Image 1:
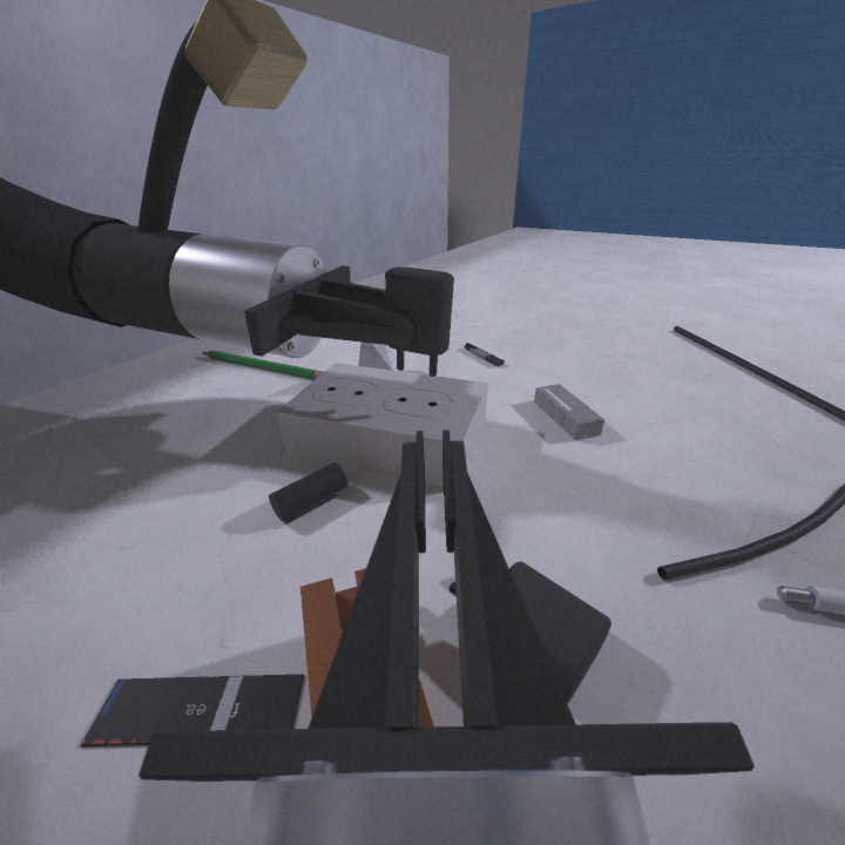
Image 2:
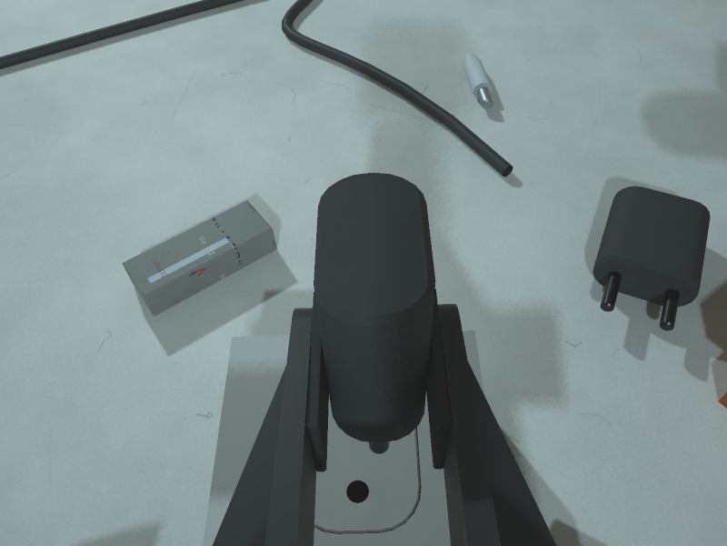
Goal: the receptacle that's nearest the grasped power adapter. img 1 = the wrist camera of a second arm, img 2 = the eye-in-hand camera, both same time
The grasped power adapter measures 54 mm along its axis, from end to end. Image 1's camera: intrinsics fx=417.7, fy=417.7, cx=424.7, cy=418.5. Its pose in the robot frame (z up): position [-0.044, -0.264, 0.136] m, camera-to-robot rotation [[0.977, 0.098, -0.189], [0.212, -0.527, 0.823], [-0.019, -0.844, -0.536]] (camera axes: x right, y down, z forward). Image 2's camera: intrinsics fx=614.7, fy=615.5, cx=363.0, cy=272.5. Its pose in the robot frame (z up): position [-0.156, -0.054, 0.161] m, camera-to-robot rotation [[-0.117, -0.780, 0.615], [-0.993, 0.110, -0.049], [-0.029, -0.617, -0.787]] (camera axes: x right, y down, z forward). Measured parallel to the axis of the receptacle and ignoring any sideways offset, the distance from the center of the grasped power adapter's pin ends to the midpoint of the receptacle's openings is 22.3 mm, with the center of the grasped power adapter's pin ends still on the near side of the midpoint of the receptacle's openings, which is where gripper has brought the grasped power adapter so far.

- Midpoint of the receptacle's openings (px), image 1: [417, 401]
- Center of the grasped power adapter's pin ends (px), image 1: [416, 372]
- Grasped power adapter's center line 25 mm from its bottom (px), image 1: [417, 329]
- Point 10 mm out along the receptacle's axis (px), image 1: [416, 387]
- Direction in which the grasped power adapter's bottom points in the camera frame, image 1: [-0.04, 0.83, 0.55]
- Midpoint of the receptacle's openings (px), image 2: [357, 453]
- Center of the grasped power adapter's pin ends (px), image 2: [378, 405]
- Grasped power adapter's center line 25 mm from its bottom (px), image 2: [376, 340]
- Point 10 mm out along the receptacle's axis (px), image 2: [355, 437]
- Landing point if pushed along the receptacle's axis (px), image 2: [378, 445]
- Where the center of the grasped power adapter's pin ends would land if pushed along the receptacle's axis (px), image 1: [417, 406]

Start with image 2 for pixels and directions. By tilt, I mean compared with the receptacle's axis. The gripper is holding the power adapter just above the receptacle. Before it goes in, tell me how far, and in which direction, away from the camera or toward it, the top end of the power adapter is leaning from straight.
4 degrees, away from the camera

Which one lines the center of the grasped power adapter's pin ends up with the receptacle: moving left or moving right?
Left

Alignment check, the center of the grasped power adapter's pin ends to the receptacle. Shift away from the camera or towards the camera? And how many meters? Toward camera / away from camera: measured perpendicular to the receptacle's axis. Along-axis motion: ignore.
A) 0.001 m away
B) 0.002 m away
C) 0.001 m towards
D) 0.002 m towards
D

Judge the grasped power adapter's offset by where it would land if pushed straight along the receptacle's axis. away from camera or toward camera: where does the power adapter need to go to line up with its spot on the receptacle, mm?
toward camera, 2 mm

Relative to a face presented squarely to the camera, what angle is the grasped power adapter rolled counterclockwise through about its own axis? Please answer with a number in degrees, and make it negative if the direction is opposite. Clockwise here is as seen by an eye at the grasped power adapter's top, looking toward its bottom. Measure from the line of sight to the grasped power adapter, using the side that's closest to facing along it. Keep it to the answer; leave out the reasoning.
0

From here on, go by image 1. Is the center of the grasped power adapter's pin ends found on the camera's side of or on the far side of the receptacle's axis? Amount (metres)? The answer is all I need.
0.006 m to the camera's side

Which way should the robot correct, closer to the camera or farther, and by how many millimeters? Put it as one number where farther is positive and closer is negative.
+6 mm
